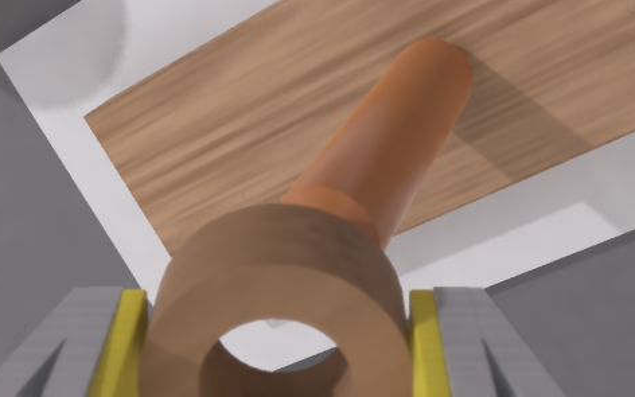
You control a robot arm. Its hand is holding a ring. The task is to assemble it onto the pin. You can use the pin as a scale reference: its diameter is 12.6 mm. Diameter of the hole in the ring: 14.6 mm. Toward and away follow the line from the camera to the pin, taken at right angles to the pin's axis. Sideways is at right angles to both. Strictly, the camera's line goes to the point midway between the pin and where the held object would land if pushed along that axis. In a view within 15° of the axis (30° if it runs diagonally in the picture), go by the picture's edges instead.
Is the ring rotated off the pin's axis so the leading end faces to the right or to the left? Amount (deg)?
Left, 16.7°
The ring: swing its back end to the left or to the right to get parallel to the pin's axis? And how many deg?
Left, 16.7°
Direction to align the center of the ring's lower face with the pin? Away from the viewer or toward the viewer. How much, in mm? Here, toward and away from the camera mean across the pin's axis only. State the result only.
Toward, 6 mm
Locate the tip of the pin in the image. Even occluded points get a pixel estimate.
[317, 249]
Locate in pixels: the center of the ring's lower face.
[280, 313]
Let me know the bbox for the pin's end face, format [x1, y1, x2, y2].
[280, 212, 356, 285]
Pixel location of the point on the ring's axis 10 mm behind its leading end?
[276, 375]
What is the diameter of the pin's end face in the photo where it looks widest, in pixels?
81 px
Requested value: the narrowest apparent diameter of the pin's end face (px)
67 px
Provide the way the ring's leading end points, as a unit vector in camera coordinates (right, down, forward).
[0.00, -0.29, 0.96]
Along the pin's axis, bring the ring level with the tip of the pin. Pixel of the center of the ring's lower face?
[294, 292]
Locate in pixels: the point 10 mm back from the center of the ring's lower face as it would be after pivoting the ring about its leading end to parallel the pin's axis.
[243, 369]
